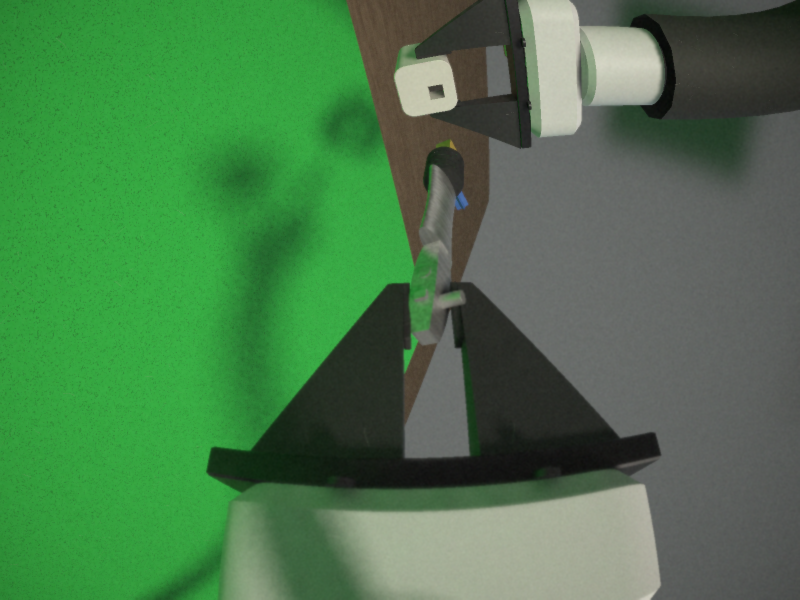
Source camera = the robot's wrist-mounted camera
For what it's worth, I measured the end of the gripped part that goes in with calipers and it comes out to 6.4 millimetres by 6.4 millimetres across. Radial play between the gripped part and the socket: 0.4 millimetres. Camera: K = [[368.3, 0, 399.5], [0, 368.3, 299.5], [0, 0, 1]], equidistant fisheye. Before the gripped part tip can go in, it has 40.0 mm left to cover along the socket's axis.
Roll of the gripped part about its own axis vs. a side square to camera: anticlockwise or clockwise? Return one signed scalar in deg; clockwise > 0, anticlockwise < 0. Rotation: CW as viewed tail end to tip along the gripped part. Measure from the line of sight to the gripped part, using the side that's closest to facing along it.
-31

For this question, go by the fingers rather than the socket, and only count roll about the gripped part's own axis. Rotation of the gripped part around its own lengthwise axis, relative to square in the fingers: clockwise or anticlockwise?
Anticlockwise

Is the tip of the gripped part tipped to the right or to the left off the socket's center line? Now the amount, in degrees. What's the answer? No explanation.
Right, 7°

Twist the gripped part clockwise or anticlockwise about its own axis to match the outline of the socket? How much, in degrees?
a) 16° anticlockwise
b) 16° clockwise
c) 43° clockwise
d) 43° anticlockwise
b

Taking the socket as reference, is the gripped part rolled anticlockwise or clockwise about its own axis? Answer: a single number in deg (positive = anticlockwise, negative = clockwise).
16

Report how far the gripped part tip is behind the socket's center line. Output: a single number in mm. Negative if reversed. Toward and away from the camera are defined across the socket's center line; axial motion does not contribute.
11.9

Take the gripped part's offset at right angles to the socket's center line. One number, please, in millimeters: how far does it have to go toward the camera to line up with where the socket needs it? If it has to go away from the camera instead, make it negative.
+11.9 mm

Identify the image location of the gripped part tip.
(446, 147)

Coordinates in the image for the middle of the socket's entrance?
(436, 92)

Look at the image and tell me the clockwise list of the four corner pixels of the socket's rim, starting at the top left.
(427, 86), (442, 84), (445, 97), (430, 100)

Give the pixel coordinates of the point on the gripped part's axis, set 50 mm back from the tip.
(439, 222)

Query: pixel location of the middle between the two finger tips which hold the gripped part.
(429, 287)

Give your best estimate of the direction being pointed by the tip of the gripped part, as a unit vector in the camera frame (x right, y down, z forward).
[0.14, -0.78, 0.62]

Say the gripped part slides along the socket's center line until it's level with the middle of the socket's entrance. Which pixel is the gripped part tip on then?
(441, 113)
